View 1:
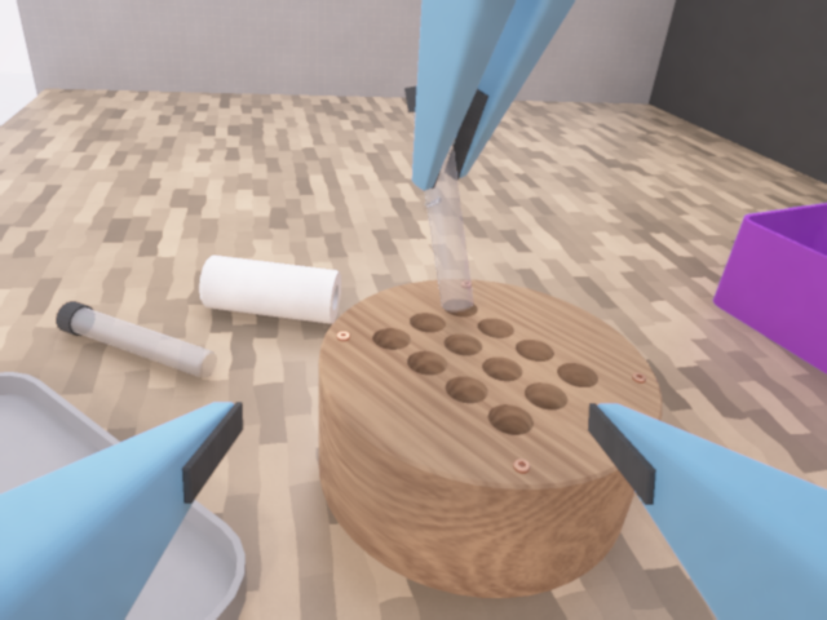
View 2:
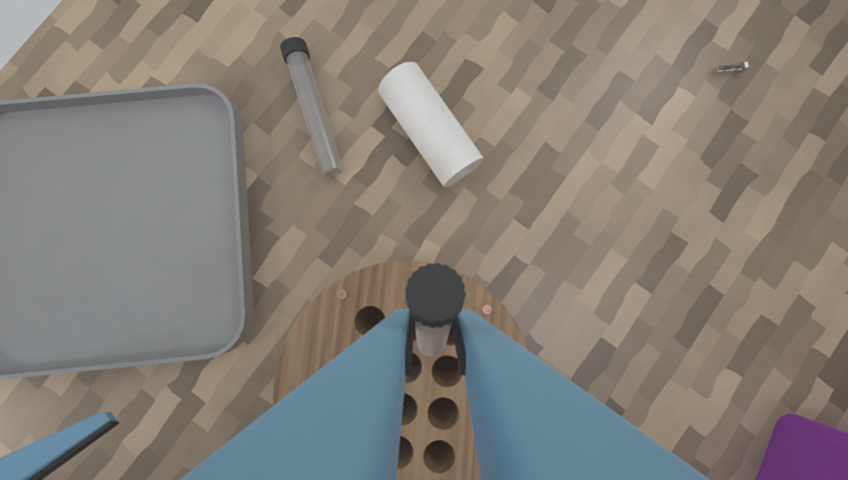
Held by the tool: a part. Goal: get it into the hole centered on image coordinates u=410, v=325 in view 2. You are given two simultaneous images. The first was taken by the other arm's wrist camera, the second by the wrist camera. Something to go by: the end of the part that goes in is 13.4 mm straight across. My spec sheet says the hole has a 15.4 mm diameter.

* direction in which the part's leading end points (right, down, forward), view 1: [0.16, 0.93, 0.32]
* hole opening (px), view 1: (427, 322)
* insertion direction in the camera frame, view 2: [-0.01, 0.09, 1.00]
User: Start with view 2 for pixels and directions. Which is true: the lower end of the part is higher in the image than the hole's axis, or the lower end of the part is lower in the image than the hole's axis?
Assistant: lower
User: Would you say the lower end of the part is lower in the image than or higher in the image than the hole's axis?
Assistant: lower
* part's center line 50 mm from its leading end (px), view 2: (433, 320)
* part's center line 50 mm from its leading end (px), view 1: (441, 187)
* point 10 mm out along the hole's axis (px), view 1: (429, 301)
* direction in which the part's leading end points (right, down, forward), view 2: [0.00, 0.39, 0.92]
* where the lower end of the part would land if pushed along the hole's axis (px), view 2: (431, 340)
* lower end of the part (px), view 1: (458, 306)
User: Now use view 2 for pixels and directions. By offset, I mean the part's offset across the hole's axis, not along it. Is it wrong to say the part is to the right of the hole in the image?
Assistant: No
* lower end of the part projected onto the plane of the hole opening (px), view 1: (456, 320)
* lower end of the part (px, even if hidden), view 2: (431, 342)
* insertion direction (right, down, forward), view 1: [-0.07, 0.86, 0.50]
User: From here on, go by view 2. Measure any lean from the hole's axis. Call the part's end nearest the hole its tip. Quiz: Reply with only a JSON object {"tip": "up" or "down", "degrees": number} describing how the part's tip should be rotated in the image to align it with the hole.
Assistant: {"tip": "up", "degrees": 18}
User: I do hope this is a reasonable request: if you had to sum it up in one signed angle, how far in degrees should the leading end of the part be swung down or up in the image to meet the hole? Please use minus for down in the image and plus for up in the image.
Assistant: +18°
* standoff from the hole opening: 7.0 mm
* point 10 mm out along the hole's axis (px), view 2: (409, 327)
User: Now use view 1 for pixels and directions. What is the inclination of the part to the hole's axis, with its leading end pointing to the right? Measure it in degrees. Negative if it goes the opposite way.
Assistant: 14
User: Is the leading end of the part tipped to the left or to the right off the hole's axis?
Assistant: right
